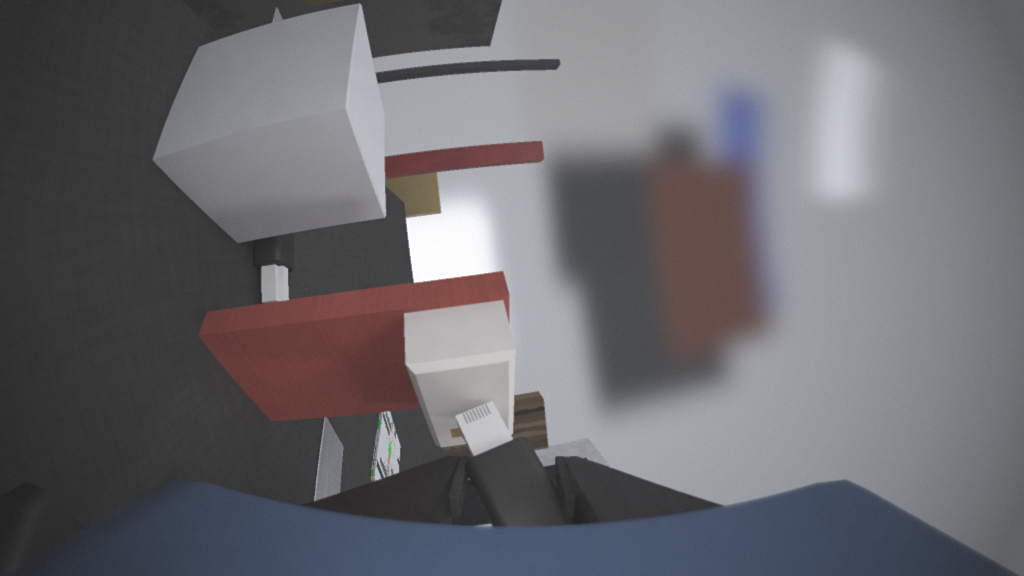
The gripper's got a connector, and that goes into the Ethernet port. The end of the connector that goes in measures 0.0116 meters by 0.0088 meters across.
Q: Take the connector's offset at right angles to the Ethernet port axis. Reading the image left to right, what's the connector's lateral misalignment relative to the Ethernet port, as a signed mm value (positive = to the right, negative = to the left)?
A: +2 mm

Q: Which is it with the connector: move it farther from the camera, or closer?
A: Move it farther from the camera, 16 mm.

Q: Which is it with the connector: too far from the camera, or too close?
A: Too close to the camera, 16 mm.

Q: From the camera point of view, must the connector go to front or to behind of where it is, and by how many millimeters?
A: To behind, 16 mm

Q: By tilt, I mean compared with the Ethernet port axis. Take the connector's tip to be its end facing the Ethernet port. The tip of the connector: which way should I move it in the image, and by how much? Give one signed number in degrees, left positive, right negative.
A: -15°

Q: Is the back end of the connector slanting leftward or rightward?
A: It slants rightward.
